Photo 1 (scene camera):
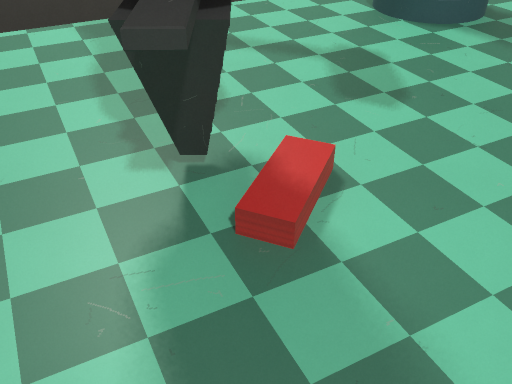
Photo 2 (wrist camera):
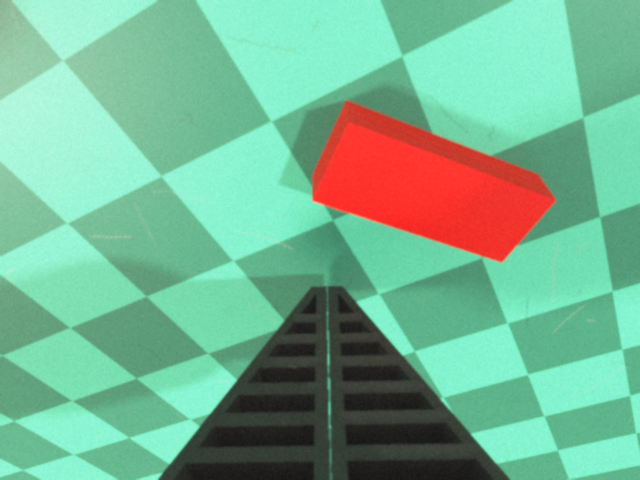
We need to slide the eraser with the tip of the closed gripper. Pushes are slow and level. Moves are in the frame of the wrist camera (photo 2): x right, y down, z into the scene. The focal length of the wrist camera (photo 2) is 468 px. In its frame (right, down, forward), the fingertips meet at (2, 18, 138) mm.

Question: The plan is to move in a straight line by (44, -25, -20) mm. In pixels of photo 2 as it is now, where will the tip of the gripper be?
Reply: (504, 210)

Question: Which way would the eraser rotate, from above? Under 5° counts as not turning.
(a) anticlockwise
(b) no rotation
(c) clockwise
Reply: a
